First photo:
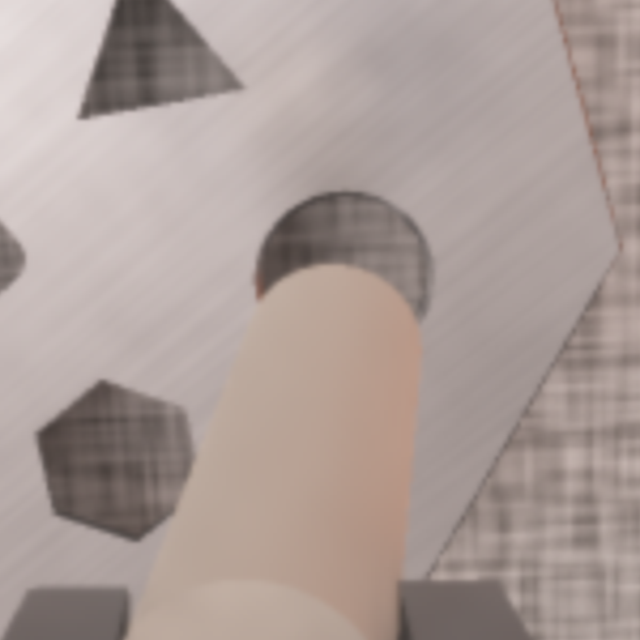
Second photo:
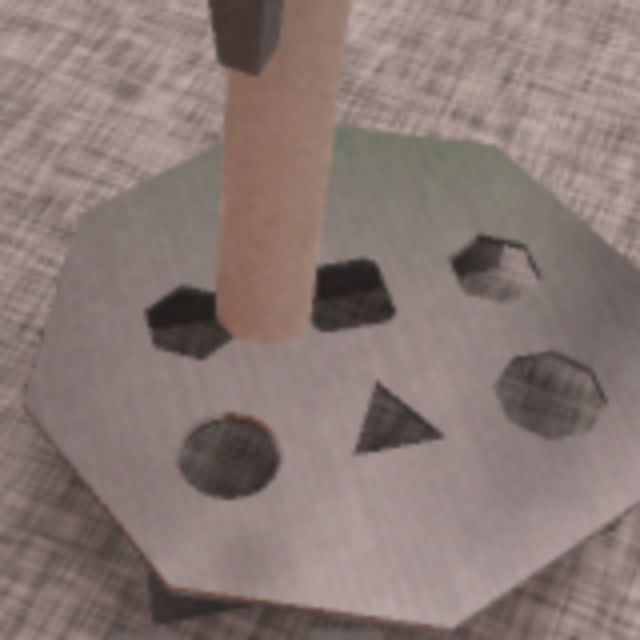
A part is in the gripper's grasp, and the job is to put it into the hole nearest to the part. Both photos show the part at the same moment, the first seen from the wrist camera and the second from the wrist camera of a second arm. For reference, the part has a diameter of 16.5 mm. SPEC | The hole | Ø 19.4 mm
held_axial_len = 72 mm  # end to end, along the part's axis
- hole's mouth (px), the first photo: (344, 279)
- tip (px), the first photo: (333, 350)
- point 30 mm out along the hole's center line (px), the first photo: (351, 354)
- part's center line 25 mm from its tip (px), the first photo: (312, 439)
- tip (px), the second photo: (263, 309)
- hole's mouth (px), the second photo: (229, 455)
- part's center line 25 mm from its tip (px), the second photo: (273, 196)
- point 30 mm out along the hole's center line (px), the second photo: (230, 361)
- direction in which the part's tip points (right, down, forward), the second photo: [-0.05, 0.59, 0.81]
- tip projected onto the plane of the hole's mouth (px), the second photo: (257, 457)
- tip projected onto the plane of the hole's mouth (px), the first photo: (326, 236)

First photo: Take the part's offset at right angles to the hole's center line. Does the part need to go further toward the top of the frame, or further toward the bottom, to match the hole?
Further toward the bottom

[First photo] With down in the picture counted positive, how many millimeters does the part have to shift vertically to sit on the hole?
5.1 mm

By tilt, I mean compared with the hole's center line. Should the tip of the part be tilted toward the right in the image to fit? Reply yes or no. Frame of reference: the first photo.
no
